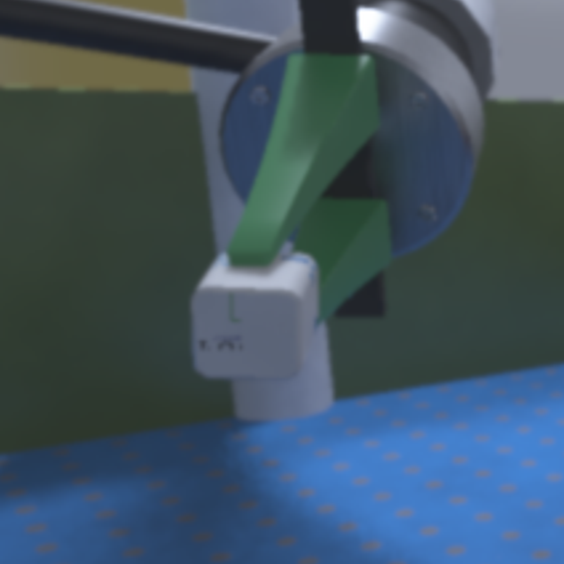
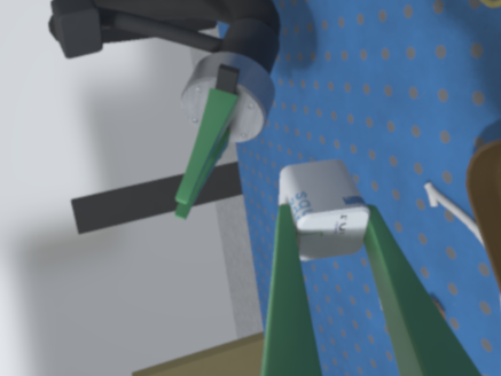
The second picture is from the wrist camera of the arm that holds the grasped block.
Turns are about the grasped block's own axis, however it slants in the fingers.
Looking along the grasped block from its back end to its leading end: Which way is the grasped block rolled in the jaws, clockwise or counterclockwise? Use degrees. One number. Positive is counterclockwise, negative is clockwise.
5
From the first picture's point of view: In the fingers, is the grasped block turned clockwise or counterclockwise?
clockwise
